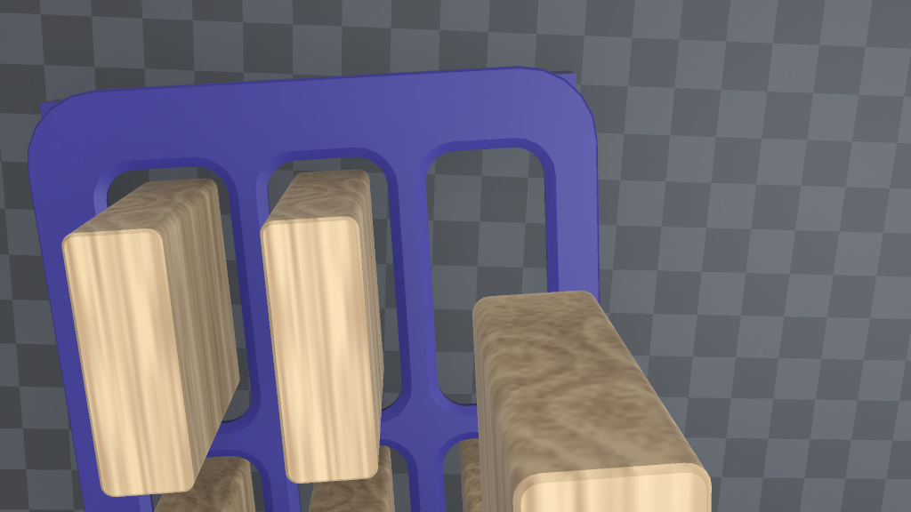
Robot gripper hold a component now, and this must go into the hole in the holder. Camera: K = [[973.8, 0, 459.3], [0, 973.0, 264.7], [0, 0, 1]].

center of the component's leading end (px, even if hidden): (539,459)
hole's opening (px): (490,282)
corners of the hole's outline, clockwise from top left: (424,153), (544,146), (552,402), (439,410)
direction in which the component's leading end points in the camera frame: [-0.05, -0.26, 0.96]
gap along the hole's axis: 71.1 mm
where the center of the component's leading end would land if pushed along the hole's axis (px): (491,299)
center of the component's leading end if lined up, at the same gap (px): (537,434)
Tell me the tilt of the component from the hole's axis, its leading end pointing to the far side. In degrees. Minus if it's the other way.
0
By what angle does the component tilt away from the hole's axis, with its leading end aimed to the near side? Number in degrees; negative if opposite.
0
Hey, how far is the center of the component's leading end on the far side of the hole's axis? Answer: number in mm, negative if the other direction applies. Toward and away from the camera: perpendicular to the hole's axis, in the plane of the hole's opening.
+3.5
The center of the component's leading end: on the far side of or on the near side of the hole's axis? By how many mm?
far side, 3.5 mm
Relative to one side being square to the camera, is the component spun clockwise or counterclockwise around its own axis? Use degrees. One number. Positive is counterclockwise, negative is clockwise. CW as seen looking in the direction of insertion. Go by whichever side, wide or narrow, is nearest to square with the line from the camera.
-13
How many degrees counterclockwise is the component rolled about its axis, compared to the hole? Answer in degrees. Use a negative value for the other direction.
0
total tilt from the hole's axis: 0°
